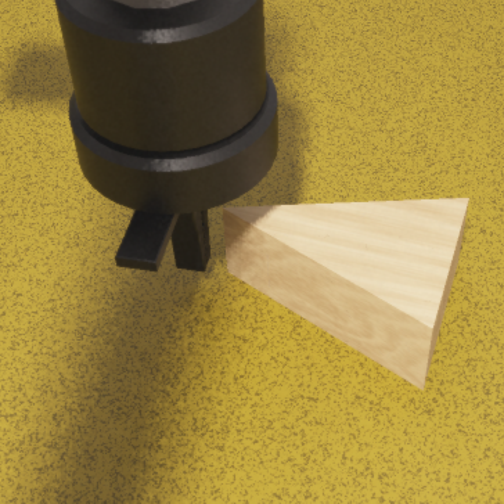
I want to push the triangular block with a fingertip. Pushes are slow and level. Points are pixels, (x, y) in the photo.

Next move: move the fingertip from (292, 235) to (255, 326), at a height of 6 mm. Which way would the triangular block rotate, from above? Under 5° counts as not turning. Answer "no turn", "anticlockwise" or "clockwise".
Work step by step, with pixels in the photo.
In the photo, it goes mostly down.
The center of mass is at (370, 274). Projected to the push's height, it's at (369, 296).
The push's line passes left of the center of mass.
Pushing down, left of the center of mass, turns it counterclockwise.
Answer: anticlockwise
